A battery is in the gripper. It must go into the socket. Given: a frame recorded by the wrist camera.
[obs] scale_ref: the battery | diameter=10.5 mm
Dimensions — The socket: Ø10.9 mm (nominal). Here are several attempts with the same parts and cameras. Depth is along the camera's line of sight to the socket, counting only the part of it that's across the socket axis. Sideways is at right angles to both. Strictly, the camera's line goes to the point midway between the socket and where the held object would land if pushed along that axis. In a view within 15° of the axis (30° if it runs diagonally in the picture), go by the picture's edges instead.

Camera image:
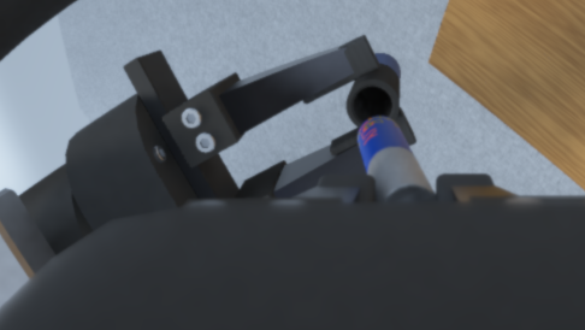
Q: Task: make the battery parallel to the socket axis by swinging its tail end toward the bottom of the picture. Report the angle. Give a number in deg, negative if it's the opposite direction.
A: -2
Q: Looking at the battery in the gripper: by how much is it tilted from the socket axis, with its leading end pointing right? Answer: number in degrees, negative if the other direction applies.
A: -9
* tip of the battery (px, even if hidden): (379, 136)
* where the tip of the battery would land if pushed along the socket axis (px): (382, 112)

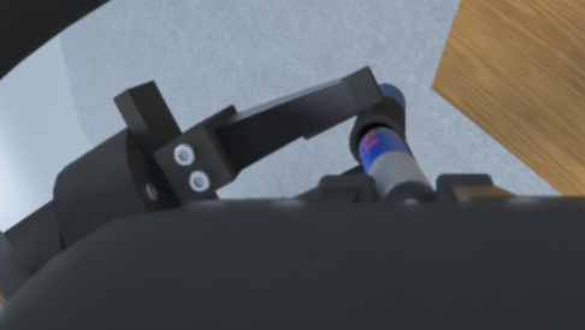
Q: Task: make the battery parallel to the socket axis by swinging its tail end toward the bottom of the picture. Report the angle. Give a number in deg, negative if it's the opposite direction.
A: 1
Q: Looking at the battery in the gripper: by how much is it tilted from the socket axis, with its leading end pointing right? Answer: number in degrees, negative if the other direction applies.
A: -9
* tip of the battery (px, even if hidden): (381, 148)
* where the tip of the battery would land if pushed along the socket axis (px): (382, 136)

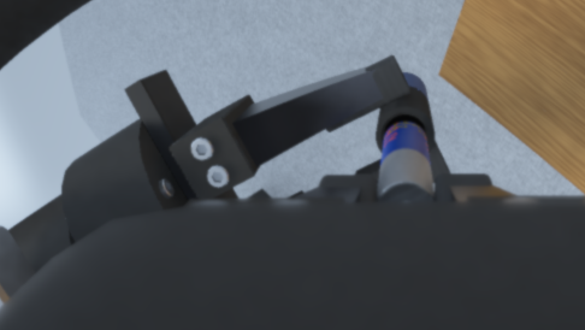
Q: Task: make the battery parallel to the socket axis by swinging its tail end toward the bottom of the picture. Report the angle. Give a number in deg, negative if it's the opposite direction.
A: 0
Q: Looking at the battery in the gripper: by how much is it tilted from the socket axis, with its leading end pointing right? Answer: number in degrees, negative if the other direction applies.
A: 0
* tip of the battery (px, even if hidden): (405, 142)
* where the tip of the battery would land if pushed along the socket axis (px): (405, 136)

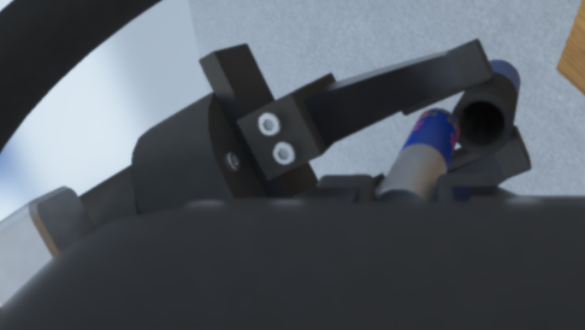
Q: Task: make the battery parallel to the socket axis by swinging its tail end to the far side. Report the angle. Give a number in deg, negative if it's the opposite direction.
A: -4
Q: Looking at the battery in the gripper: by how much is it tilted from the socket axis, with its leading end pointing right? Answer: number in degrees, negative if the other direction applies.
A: -3
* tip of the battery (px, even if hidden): (438, 128)
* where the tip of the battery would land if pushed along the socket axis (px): (438, 127)

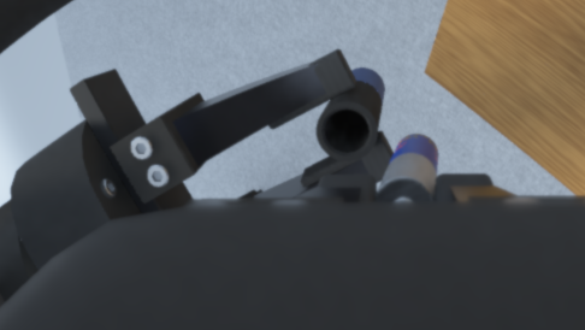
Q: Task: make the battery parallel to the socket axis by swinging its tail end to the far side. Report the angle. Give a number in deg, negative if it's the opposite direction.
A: 4
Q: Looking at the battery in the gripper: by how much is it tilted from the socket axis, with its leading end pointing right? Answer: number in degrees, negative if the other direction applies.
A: 5
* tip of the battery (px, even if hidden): (416, 154)
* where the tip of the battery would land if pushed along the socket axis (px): (416, 153)

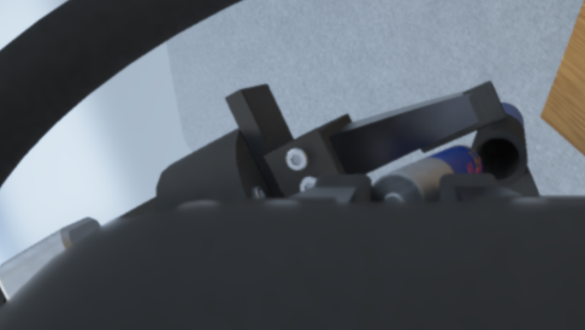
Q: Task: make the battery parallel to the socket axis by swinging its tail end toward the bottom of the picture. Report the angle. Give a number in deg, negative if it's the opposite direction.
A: 4
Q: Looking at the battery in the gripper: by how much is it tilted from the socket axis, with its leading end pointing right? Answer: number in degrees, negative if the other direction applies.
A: 10
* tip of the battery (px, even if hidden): (461, 166)
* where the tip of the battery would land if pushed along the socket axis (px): (463, 159)

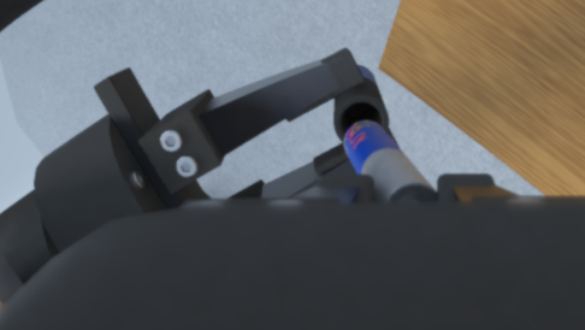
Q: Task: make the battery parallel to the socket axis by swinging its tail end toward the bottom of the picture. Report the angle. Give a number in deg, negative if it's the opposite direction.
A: -1
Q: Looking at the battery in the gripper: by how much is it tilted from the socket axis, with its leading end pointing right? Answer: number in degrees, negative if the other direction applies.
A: -8
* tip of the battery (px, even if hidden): (364, 141)
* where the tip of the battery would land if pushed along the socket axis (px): (361, 122)

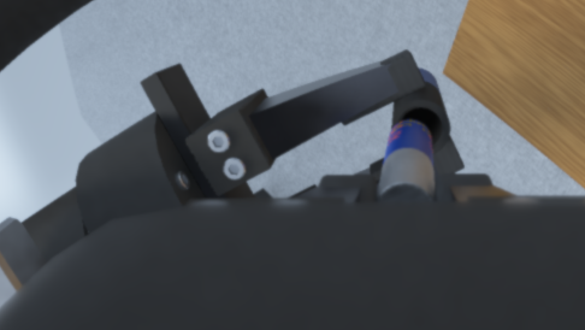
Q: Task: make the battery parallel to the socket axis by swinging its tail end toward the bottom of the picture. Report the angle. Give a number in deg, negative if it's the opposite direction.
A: -1
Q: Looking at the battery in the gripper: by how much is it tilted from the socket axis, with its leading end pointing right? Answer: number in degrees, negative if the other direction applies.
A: 2
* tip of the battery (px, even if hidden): (410, 140)
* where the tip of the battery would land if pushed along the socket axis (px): (409, 132)
